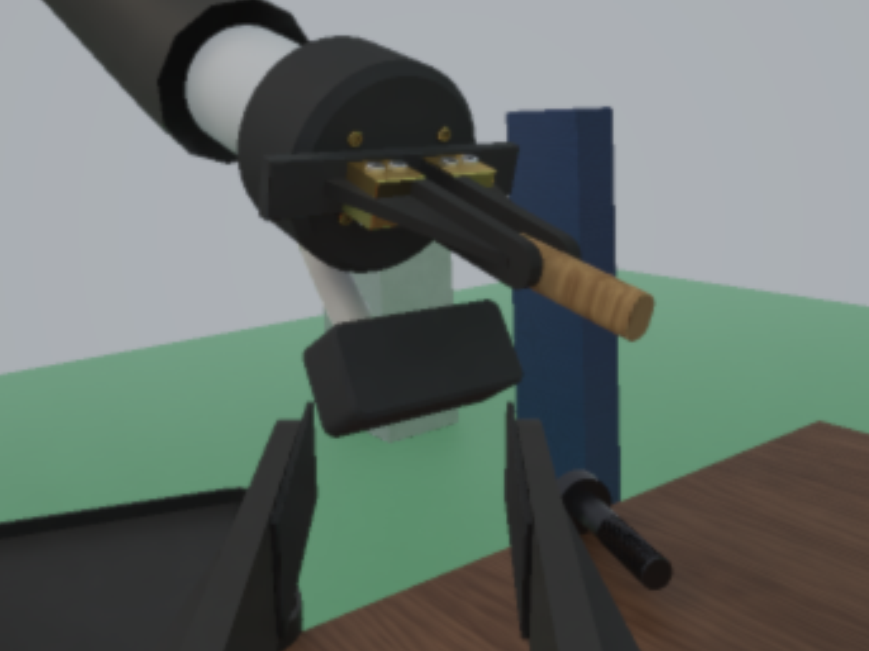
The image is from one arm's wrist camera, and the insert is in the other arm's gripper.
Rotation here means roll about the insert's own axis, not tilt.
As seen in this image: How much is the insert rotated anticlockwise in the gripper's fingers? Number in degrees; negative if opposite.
-8
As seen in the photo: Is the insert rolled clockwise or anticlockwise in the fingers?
clockwise
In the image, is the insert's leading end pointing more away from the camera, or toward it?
toward
